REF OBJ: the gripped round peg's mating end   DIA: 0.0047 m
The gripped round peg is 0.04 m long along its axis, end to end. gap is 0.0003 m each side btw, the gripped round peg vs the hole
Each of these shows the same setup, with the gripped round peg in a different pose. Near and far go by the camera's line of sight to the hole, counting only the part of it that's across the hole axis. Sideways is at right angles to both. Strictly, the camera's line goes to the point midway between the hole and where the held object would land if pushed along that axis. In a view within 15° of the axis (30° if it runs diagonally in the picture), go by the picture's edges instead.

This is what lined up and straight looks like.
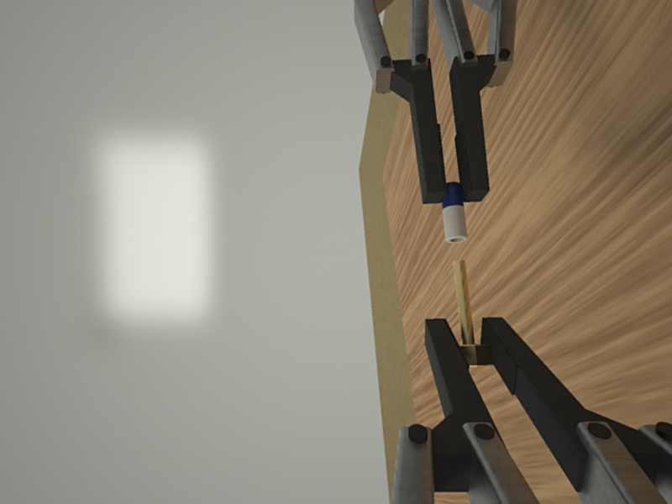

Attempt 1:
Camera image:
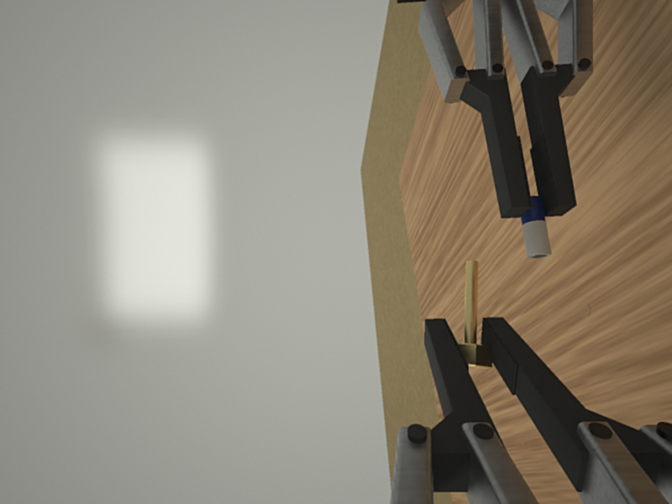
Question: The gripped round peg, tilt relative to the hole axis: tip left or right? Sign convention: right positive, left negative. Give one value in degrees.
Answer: 8
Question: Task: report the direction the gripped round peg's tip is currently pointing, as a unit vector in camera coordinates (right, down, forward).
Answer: [0.13, -0.95, 0.27]
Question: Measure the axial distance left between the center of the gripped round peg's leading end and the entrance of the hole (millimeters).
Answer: 1.2

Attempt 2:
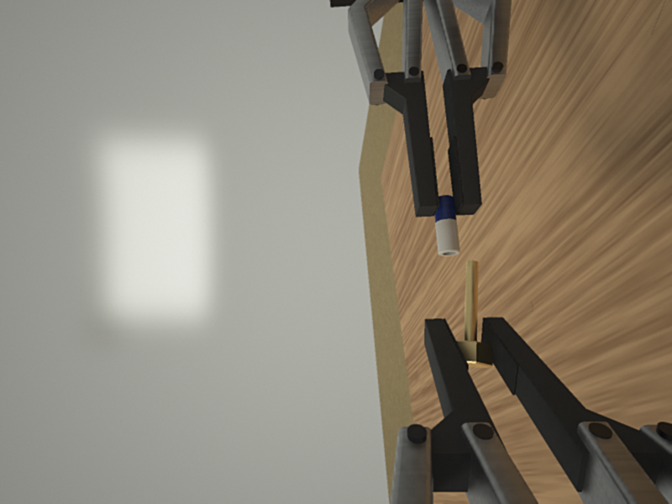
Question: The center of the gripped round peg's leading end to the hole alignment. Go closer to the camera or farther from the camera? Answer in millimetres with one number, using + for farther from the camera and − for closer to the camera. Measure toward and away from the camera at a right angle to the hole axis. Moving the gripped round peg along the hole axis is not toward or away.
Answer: -3.0
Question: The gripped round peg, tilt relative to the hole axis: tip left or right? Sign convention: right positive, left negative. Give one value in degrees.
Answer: 8
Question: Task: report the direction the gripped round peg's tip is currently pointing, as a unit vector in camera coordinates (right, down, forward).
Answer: [0.15, -0.93, 0.34]
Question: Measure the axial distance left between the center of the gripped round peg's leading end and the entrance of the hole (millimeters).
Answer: 3.8

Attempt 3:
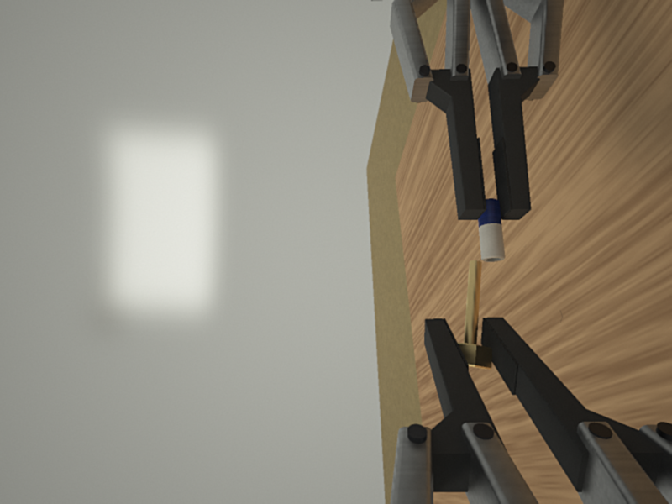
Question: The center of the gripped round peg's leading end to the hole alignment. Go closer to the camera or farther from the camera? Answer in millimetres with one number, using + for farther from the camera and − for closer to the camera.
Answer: -0.2
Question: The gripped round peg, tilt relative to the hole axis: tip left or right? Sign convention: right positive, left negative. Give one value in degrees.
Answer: 8
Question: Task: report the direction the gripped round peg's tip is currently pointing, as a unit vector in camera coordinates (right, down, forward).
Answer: [0.16, -0.95, 0.26]
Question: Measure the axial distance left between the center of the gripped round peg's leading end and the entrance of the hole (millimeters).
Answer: 0.5
